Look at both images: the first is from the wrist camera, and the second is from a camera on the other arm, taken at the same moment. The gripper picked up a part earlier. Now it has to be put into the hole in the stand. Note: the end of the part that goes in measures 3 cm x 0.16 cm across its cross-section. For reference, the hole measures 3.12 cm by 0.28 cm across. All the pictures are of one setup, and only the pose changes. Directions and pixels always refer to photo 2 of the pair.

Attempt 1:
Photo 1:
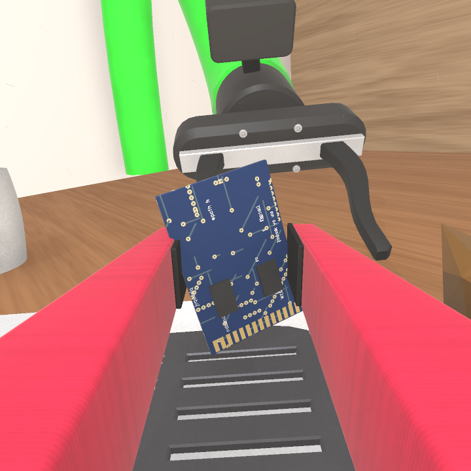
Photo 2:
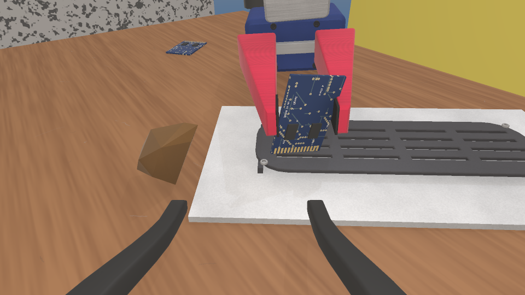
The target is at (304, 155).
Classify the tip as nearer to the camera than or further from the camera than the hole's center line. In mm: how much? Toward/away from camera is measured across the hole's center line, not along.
nearer, 3.8 mm
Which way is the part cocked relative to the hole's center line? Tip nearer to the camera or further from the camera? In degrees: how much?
0 degrees
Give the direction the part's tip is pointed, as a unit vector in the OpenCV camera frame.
[-0.18, 0.79, 0.59]

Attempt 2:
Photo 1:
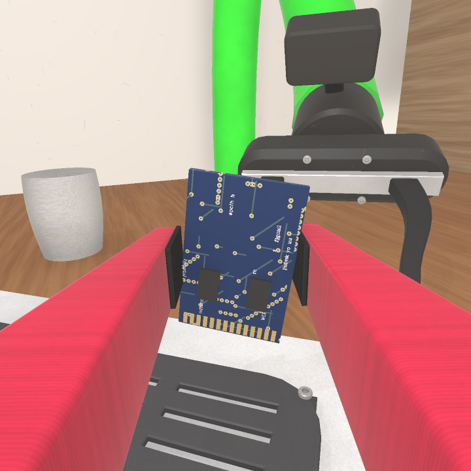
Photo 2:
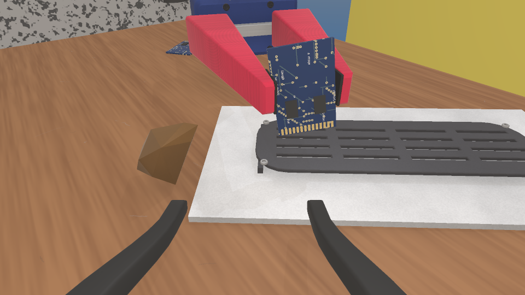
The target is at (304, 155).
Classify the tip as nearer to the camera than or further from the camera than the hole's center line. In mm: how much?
nearer, 4.7 mm
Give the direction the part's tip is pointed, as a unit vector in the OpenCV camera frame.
[0.15, 0.82, 0.56]

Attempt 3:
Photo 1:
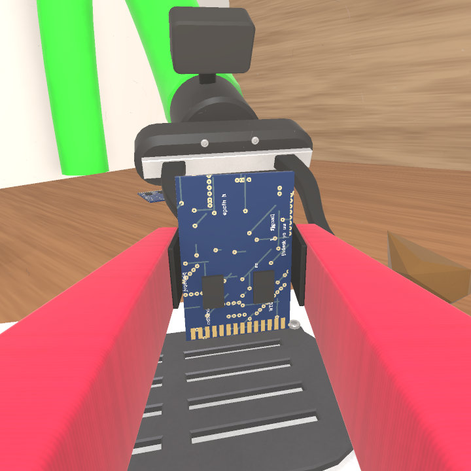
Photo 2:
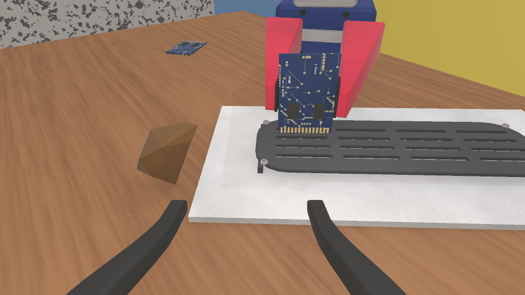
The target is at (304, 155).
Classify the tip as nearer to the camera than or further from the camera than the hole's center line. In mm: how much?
further, 7.4 mm
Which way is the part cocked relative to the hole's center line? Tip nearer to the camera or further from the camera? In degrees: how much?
further, 1 degree
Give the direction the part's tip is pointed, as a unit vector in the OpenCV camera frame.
[0.02, 0.81, 0.59]
